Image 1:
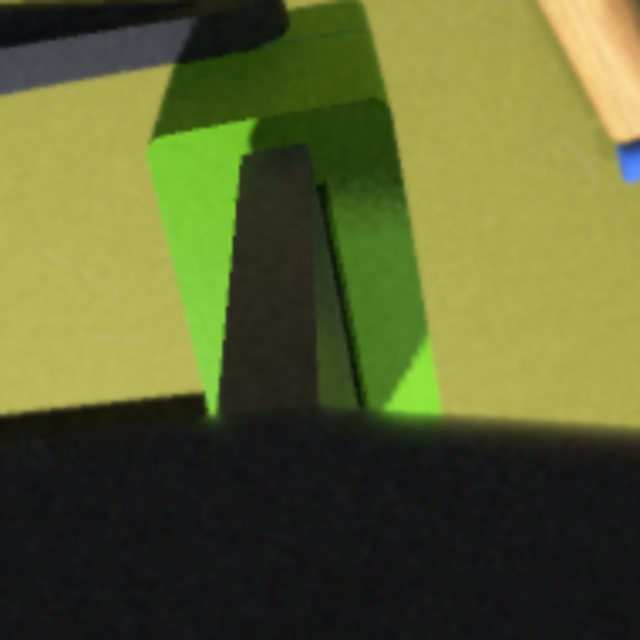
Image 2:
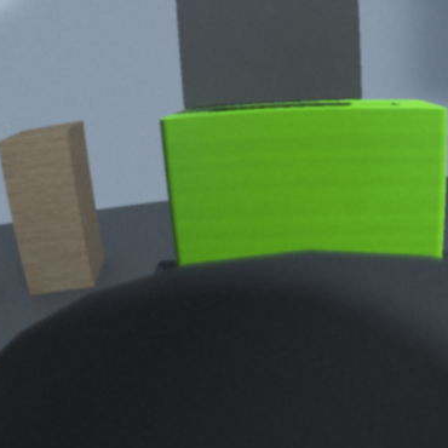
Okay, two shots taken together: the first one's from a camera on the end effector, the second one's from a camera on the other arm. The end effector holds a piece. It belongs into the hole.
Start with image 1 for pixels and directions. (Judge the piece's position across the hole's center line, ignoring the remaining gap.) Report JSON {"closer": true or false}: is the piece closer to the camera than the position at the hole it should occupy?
{"closer": true}

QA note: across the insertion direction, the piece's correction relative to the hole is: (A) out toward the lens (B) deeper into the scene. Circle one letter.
B

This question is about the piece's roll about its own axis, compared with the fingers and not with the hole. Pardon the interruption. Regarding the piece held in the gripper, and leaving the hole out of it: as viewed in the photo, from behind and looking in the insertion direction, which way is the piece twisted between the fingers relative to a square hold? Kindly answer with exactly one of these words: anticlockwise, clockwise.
anticlockwise

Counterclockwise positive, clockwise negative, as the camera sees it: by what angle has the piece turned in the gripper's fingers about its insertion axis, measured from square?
9°
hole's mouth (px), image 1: (313, 353)
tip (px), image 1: (306, 306)
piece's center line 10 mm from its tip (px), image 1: (308, 360)
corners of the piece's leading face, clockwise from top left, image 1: (241, 153), (307, 141), (365, 446), (304, 455)
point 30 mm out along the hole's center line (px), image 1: (319, 559)
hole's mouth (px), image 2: (303, 105)
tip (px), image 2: (273, 101)
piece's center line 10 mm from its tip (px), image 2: (269, 37)
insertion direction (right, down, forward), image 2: [0.05, 0.91, 0.41]
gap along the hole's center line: 0.7 mm
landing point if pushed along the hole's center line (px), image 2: (273, 106)
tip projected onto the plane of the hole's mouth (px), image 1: (306, 302)

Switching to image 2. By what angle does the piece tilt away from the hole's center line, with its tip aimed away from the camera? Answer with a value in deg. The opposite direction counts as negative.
0

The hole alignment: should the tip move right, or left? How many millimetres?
4.6 mm right
